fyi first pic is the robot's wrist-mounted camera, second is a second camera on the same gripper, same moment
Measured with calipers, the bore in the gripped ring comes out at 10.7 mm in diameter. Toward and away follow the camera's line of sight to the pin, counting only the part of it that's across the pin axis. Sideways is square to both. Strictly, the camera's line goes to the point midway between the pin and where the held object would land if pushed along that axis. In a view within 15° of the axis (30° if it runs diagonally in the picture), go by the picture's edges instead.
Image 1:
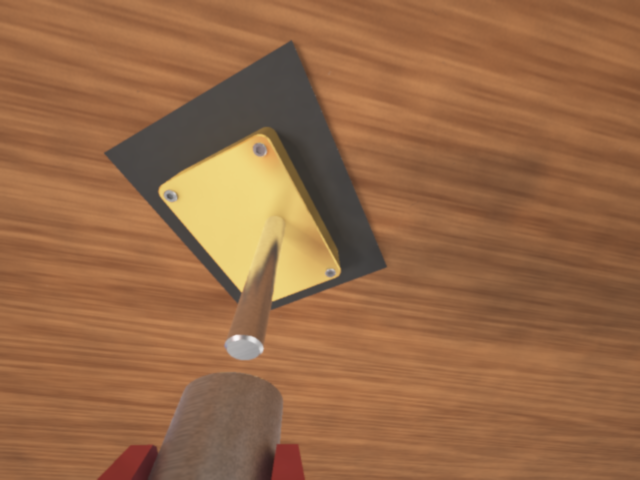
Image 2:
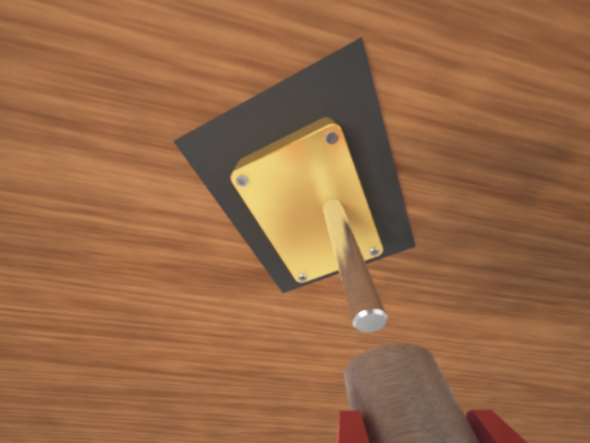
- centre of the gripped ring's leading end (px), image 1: (234, 399)
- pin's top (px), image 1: (243, 350)
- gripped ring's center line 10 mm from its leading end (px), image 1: (221, 455)
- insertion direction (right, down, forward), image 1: [-0.03, -0.52, 0.85]
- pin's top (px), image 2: (370, 323)
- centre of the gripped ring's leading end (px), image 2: (388, 369)
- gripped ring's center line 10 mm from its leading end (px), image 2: (406, 420)
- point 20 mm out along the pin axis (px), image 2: (399, 407)
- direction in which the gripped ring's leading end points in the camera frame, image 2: [-0.03, -0.52, 0.86]
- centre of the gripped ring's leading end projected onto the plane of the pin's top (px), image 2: (373, 324)
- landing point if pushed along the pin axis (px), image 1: (246, 351)
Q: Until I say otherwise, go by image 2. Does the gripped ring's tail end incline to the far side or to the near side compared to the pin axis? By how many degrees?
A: 0 deg
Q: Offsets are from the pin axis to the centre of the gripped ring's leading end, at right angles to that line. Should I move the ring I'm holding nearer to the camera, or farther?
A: I should move it nearer.
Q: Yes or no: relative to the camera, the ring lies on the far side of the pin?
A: Yes
